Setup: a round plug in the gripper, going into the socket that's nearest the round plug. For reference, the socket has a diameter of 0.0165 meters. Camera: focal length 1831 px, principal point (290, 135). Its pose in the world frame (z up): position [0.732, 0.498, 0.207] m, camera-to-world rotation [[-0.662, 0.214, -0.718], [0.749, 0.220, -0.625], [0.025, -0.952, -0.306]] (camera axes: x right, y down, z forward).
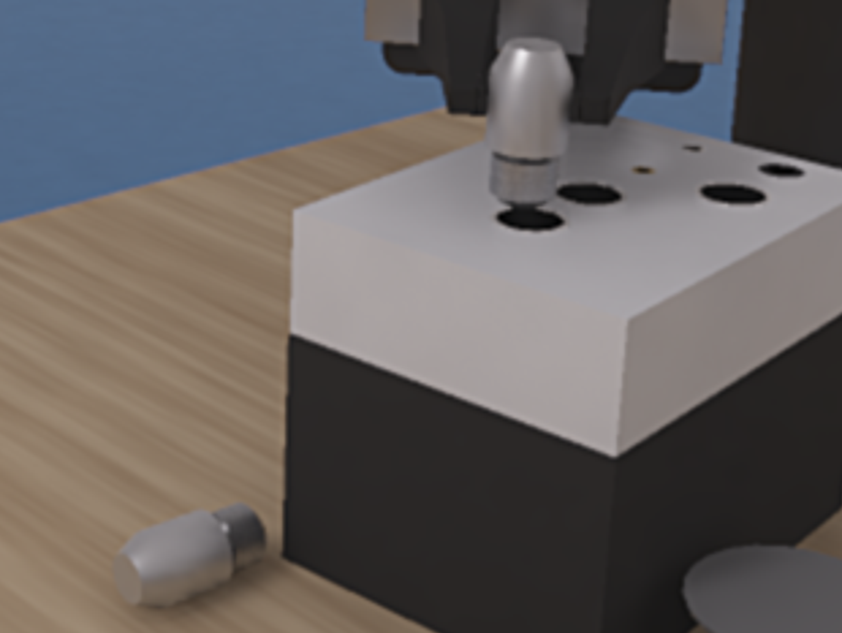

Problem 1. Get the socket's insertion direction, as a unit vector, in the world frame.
[0.00, 0.00, -1.00]

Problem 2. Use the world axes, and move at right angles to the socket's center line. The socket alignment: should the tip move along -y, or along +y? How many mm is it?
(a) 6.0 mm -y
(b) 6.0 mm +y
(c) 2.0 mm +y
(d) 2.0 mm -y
c

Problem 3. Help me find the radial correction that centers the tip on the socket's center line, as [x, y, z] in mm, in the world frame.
[-1.1, 2.0, 0.0]

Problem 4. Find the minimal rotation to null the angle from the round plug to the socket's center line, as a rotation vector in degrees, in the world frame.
[1, 0, 0]

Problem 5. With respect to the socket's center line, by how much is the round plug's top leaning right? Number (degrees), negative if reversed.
0.6
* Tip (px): (521, 200)
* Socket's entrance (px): (529, 219)
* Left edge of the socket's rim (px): (495, 217)
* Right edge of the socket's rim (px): (564, 222)
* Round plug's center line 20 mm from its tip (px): (527, 120)
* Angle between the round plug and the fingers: 90.2°
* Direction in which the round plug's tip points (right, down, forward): [-0.03, 0.95, 0.31]
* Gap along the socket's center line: 4.6 mm
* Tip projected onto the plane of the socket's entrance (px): (520, 218)
